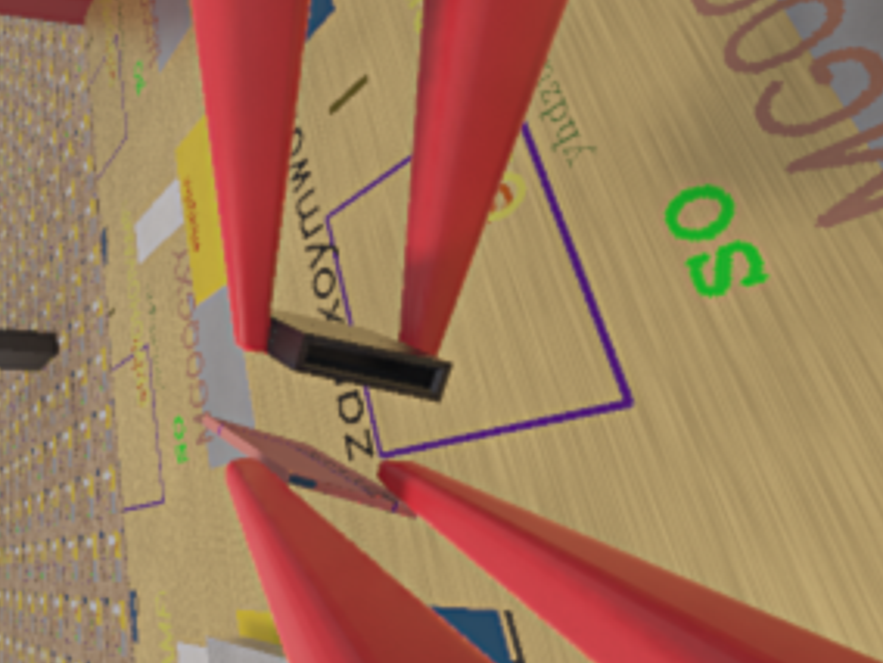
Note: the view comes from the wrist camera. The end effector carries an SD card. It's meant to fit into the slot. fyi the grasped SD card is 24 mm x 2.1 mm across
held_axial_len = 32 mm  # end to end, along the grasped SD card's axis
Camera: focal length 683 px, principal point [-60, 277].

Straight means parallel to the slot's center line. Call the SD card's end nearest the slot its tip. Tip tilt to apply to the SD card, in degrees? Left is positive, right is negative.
-8°

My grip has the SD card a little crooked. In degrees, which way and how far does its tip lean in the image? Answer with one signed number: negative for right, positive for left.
8°

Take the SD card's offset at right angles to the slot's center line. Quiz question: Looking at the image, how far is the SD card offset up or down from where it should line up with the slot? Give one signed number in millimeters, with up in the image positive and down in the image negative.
-14.6 mm

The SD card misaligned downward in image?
Yes

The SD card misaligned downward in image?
Yes

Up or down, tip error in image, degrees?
Down 3°

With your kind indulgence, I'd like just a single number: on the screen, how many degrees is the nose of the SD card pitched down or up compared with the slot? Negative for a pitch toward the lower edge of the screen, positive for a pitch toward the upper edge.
-3°

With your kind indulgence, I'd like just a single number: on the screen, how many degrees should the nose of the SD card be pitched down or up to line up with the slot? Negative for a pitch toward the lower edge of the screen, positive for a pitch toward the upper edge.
+3°

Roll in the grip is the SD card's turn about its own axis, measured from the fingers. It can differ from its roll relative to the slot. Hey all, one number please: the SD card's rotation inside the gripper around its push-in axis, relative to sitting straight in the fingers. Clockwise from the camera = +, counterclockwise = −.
16°

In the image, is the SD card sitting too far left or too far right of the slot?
Left

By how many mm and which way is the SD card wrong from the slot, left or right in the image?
23.3 mm left

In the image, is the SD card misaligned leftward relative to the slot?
Yes

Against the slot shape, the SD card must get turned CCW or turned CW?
CCW
